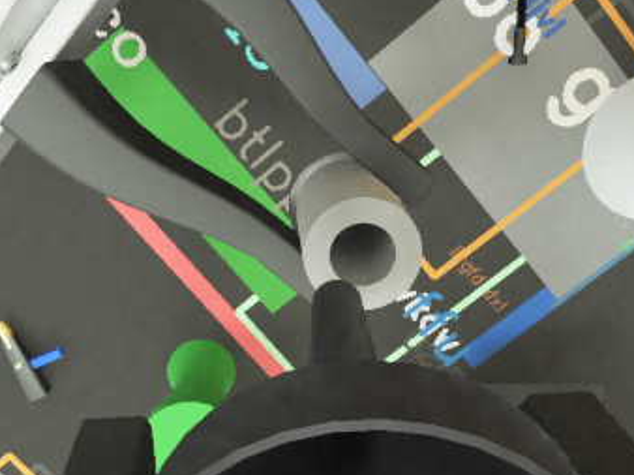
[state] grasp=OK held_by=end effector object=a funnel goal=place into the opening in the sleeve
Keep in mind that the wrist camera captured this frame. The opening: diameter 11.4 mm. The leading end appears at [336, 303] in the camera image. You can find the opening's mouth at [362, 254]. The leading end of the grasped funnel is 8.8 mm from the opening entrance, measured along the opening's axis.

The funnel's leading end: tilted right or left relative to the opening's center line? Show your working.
Leading end at [336, 303]
50 mm back along its center line: [353, 463]
If it were straight, that would be at [377, 472]
The difference has a component of 20.9 px left
At about 9.45 px/mm, that's 20.9 / 9.45 = 2.2 mm
Its rear end leans asin(2.2 / 50) = 3° that way, so its leading end points right
Answer: Right
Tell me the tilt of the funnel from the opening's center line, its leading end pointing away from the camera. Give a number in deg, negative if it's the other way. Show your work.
If it were straight, the funnel would be seen about 22° from end-on
It's seen about 20° from end-on
Its rear end leans 22 - 20 = 2° closer to the camera, so its leading end points farther from the camera
Answer: 2
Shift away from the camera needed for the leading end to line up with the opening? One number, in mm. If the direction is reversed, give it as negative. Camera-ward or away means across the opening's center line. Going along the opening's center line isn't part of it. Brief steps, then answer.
Leading end at [336, 303], opening at [362, 254]
Gap along the axis ≈ 8.8 mm
Pushed straight in, it lands at [332, 285]
Its miss has a component of 20.2 px farther from the camera
Scale that way ≈ 5.48 px/mm
Offset = 20.2 / 5.48 = 3.7 mm
Answer: -3.7
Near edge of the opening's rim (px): [353, 224]
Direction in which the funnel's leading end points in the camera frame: [0.08, -0.26, 0.96]
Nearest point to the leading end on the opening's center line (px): [369, 271]
